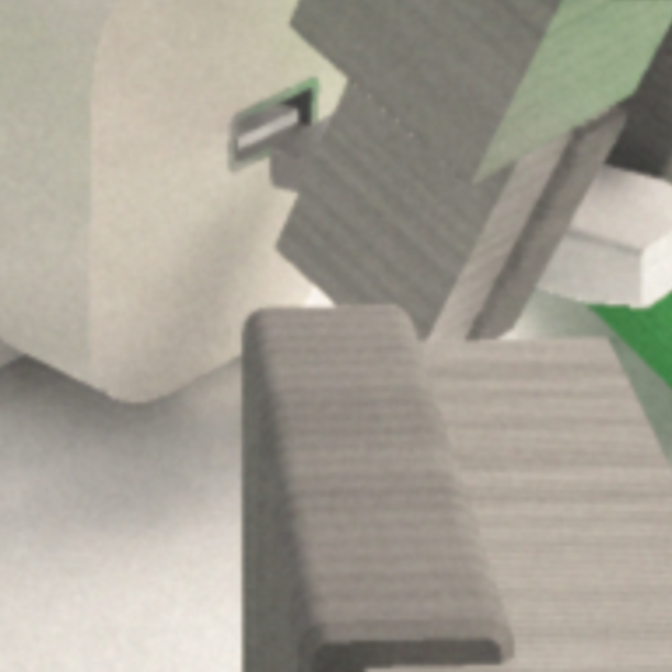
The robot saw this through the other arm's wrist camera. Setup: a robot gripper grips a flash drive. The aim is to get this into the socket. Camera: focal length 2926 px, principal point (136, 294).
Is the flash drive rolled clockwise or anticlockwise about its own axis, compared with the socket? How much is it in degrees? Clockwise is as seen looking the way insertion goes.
2° anticlockwise
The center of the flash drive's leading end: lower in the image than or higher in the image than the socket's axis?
lower
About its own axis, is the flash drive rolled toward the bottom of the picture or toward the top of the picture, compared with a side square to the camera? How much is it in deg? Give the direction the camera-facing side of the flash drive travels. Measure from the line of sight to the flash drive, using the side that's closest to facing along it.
31° down
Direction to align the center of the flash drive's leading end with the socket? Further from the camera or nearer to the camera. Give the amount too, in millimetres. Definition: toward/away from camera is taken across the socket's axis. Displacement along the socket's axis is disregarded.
3 mm nearer
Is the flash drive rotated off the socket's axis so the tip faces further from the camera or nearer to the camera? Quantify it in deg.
3° further
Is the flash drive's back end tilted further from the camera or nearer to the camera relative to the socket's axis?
nearer
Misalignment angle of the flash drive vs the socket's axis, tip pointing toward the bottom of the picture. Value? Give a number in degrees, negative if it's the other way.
4
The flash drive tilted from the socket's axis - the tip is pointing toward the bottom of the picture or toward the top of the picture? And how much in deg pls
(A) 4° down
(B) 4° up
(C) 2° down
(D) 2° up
A
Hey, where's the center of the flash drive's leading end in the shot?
(305, 146)
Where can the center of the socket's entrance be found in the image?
(273, 124)
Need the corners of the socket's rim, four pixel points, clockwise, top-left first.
(236, 122), (312, 86), (310, 126), (234, 163)
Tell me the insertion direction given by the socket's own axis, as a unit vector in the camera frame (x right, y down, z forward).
[-0.73, -0.34, 0.59]
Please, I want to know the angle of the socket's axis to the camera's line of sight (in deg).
55
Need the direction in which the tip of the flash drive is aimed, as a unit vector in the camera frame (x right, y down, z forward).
[-0.73, -0.26, 0.63]
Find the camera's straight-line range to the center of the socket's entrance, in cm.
30.5 cm
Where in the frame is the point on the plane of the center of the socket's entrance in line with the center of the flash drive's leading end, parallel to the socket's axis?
(283, 137)
